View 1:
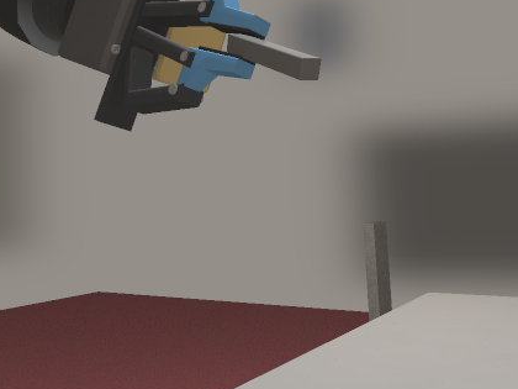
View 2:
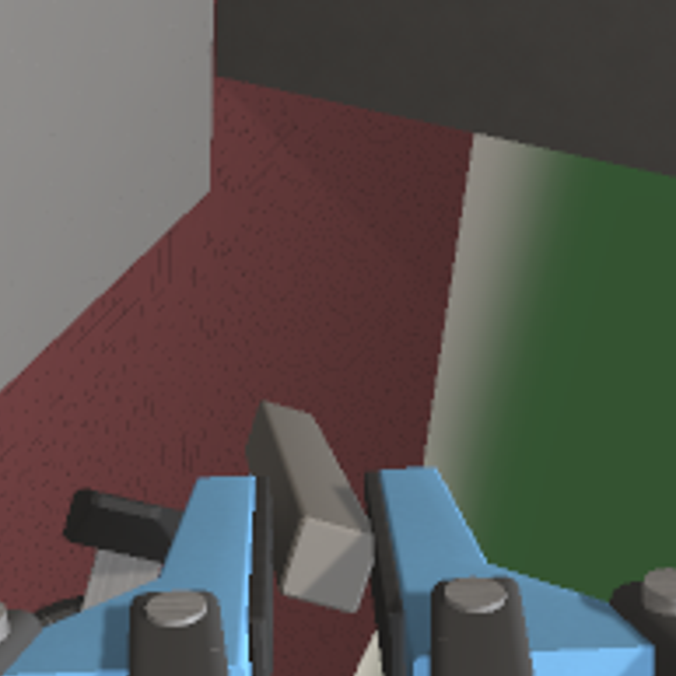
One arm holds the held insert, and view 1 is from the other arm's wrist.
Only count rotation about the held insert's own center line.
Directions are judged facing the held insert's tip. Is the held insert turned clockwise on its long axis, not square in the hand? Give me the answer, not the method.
no
